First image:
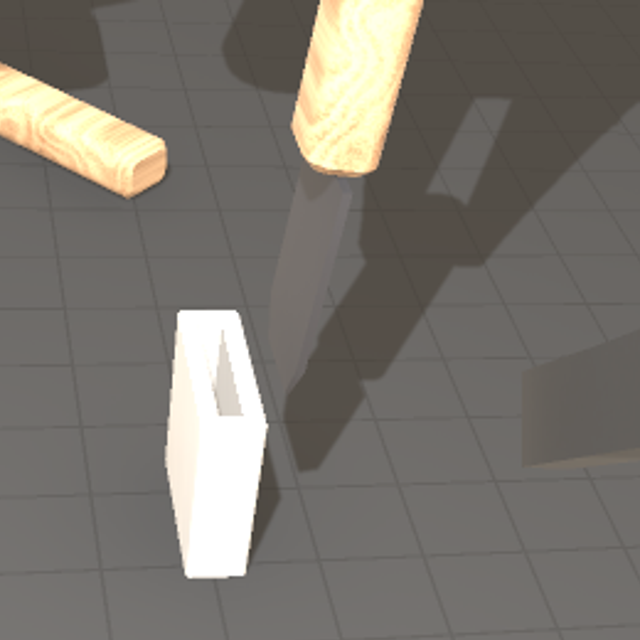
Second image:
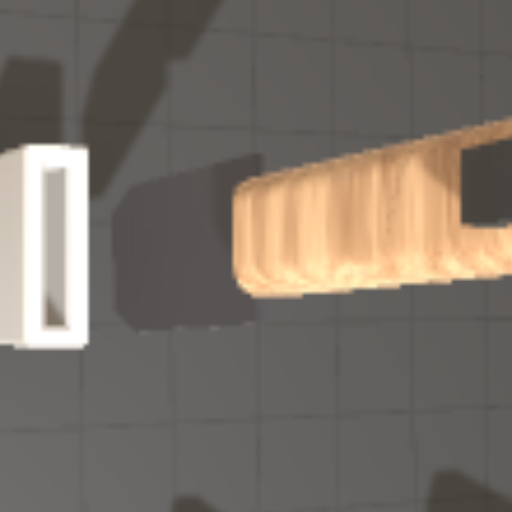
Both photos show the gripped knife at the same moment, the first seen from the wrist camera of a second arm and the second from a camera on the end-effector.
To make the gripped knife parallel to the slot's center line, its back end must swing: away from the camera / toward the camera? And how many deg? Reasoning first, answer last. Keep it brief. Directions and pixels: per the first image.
Tip at [278, 365]
50 mm back along its center line: [338, 130]
If it were straight, that would be at [312, 133]
The difference has a component of 8.5 px away from the camera
At about 2.75 px/mm, that's 8.5 / 2.75 = 3.1 mm
Its back end leans asin(3.1 / 50) = 4° that way, so its tip points toward the camera
So: 4° toward
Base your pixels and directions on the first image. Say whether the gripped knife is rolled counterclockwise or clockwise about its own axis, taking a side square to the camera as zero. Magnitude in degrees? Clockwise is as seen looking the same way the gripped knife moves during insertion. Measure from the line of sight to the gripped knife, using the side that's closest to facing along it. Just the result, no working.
18° counterclockwise
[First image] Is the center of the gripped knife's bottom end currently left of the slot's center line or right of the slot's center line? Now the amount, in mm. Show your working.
Tip at [278, 365], slot at [221, 366]
Gap along the axis ≈ 2.5 mm
Pushed straight in, it lands at [277, 375]
Its miss has a component of 56.7 px right
Scale that way ≈ 5.0 px/mm
Offset = 56.7 / 5.0 = 11.3 mm
So: 11.3 mm right
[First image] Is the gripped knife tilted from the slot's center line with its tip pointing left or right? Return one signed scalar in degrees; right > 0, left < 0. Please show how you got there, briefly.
Tip at [278, 365]
50 mm back along its center line: [338, 130]
If it were straight, that would be at [312, 133]
The difference has a component of 24.8 px right
At about 5.69 px/mm, that's 24.8 / 5.69 = 4.4 mm
Its back end leans asin(4.4 / 50) = 5° that way, so its tip points left
So: -5
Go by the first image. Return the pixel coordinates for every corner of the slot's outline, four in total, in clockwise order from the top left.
[199, 321], [222, 321], [244, 414], [219, 415]
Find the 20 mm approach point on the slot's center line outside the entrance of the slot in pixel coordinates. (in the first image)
[230, 281]
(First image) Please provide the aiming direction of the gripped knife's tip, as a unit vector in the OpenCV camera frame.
[-0.20, 0.73, 0.66]
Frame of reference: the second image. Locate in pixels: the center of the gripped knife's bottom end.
[114, 262]
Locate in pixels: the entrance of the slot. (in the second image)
[58, 245]
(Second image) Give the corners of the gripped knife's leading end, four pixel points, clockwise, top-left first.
[112, 213], [115, 213], [117, 310], [113, 310]
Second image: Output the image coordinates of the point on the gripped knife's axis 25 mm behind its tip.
[188, 250]
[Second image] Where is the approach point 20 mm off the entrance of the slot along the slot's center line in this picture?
[102, 238]
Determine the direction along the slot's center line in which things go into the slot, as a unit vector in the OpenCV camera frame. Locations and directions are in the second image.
[-0.39, 0.00, 0.92]
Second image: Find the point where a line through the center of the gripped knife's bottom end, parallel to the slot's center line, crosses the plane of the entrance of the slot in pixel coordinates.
[109, 262]
